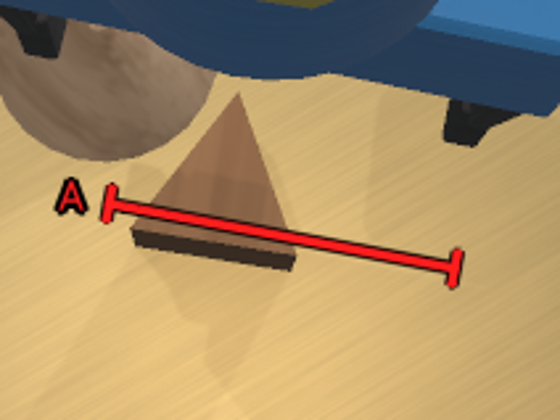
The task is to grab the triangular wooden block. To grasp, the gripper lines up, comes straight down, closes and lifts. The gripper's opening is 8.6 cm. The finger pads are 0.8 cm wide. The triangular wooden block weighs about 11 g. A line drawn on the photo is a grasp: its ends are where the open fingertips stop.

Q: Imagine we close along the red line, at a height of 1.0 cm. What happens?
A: It's held firmly, and lifts cleanly.
